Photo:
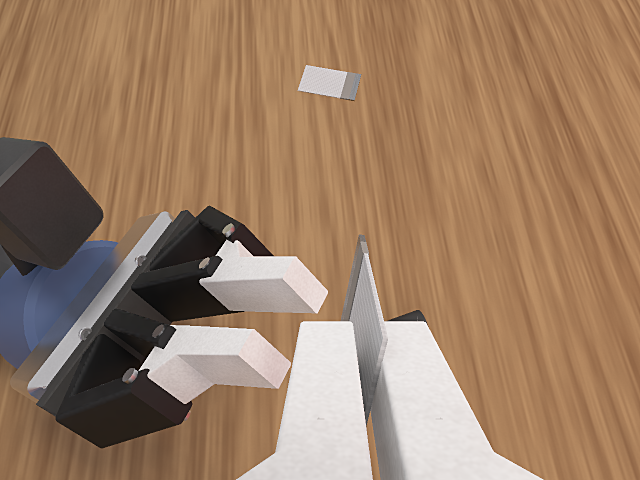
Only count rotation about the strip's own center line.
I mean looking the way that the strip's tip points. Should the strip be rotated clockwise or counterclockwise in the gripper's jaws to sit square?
counterclockwise
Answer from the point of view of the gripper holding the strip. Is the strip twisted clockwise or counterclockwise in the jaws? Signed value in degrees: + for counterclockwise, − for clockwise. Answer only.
-9.7
